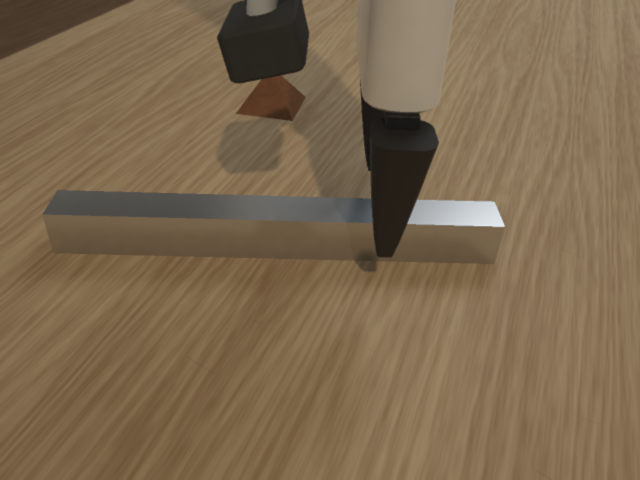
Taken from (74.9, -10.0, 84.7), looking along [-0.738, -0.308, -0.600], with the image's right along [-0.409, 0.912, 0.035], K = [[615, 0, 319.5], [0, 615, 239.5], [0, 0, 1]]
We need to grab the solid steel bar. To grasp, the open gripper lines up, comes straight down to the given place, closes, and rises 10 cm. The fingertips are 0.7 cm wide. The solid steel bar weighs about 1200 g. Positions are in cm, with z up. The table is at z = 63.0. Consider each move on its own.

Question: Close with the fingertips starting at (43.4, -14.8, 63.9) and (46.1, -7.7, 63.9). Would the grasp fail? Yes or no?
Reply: Yes

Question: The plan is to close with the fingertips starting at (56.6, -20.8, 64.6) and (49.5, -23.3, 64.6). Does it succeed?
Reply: No

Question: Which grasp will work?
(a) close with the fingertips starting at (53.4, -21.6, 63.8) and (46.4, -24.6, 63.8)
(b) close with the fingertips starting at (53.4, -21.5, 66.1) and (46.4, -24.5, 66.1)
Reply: (a)

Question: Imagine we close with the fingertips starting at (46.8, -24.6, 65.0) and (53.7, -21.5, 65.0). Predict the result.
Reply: It's held firmly, and lifts cleanly.

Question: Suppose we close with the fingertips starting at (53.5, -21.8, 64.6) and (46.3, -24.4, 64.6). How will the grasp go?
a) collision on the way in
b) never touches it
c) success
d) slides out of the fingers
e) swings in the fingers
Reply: c

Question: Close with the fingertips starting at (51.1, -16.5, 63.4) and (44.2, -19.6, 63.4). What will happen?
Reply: It swings in the fingers, since they grip too far from its center of mass.

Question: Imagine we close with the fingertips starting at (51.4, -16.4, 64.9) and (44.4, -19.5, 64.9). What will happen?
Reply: It swings in the fingers, since they grip too far from its center of mass.
